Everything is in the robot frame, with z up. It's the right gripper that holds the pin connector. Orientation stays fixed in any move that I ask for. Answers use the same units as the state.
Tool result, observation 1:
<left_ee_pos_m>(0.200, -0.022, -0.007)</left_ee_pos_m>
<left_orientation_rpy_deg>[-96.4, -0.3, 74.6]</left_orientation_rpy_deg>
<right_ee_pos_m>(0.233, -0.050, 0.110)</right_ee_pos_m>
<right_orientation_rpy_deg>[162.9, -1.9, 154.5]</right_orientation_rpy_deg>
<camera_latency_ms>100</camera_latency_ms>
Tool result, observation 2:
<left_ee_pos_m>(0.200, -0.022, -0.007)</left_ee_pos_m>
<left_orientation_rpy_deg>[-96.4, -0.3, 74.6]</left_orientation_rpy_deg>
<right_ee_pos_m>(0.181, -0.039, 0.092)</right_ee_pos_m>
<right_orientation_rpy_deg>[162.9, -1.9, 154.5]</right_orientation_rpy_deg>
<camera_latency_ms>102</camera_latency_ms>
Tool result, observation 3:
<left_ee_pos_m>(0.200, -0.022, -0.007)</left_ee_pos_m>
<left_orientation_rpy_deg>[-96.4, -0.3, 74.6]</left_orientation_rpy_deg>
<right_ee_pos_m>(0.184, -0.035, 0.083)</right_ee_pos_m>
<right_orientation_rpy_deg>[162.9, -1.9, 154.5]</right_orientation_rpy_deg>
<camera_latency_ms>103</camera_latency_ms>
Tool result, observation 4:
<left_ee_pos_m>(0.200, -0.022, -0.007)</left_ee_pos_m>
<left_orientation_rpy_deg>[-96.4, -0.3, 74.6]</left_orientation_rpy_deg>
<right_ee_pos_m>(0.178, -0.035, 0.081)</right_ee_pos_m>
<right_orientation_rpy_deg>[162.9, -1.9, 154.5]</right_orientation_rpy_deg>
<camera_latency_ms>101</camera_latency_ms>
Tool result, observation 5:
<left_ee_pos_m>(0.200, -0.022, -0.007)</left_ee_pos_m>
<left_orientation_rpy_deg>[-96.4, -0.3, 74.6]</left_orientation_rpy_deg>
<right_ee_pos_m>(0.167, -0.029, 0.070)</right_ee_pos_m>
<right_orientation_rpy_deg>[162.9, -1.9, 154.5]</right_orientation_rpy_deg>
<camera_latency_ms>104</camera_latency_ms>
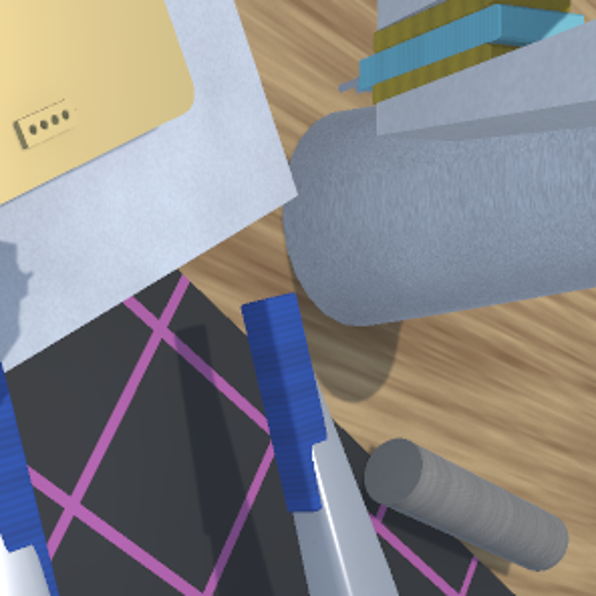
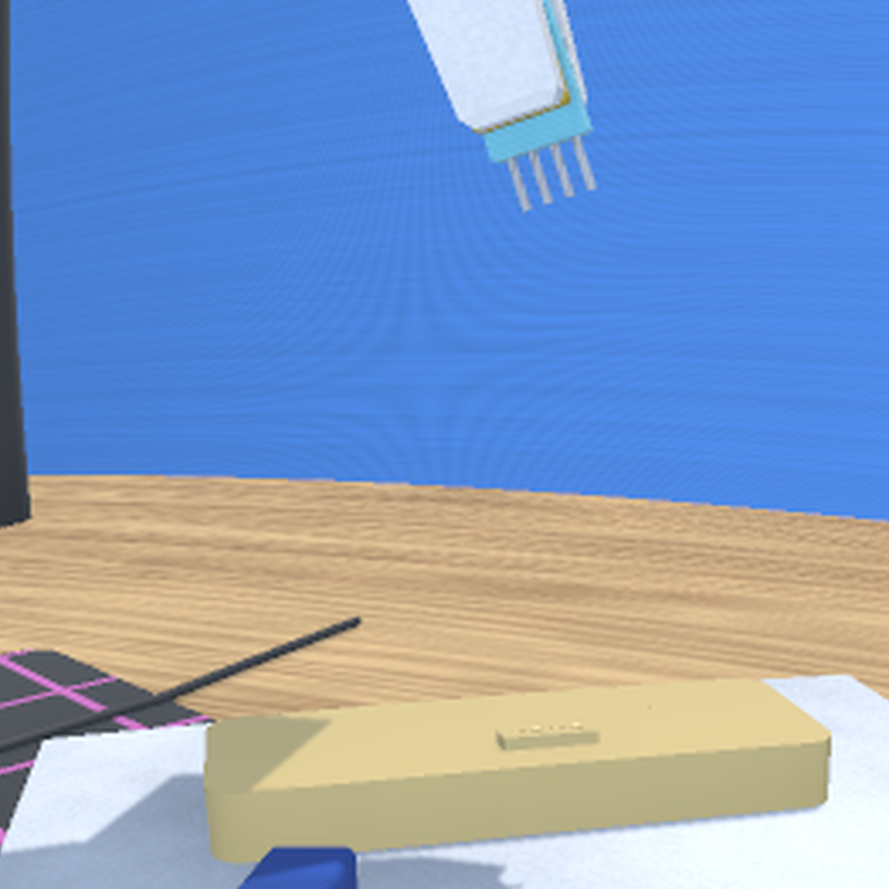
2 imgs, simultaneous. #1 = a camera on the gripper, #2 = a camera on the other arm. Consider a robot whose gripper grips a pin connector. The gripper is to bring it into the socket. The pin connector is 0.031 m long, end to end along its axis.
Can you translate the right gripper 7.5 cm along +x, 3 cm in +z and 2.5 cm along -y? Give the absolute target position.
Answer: (0.242, -0.054, 0.100)
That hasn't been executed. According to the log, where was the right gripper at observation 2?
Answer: (0.181, -0.039, 0.092)
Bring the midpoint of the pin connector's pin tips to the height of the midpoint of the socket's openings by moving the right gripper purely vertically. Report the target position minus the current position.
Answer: (0.000, 0.000, -0.064)
